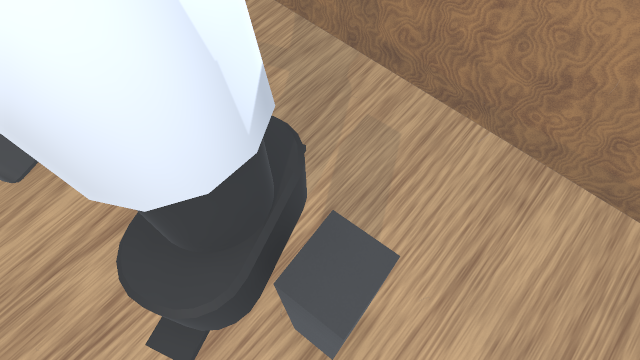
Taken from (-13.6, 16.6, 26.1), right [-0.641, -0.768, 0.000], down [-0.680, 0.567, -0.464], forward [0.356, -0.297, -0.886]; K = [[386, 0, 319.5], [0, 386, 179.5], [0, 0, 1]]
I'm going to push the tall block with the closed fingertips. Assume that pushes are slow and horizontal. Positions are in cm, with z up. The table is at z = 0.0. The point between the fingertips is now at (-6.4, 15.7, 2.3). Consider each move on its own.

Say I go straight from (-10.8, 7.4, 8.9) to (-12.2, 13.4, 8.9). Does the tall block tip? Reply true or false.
true

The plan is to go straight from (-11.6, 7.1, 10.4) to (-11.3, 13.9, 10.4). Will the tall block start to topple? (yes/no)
yes
